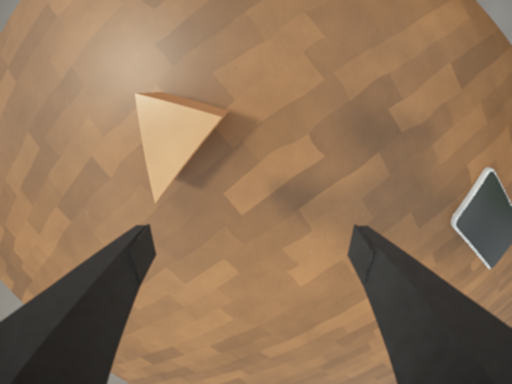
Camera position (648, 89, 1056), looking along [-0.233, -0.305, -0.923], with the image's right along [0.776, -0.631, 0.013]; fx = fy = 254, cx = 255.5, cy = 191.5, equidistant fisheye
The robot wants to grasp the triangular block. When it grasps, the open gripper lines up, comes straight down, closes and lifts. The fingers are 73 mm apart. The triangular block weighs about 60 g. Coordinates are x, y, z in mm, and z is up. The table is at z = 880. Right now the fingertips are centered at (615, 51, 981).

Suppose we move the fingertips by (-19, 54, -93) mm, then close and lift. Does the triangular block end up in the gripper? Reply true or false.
true

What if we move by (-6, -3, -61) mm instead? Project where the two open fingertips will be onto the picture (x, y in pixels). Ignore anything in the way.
(185, 191) and (309, 192)

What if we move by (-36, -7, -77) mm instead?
(167, 212) and (272, 213)

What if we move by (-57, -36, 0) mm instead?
(144, 335) and (282, 343)

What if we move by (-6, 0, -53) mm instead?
(178, 193) and (309, 194)

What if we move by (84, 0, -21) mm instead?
(327, 87) and (463, 110)

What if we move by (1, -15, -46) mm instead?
(203, 210) and (336, 210)

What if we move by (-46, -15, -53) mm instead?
(155, 245) and (269, 248)

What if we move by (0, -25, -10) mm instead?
(203, 264) and (366, 260)
